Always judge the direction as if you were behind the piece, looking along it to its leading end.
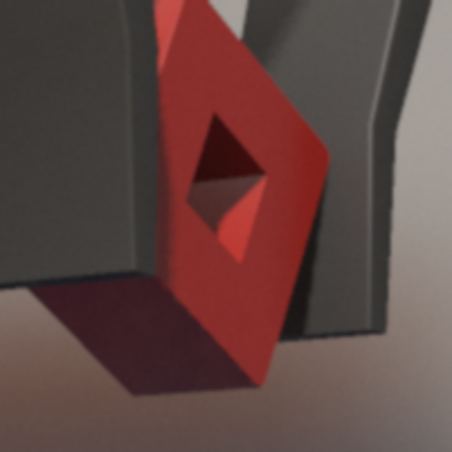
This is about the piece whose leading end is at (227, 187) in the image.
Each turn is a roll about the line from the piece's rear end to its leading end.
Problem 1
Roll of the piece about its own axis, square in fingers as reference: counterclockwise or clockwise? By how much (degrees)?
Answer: Counterclockwise, 25°
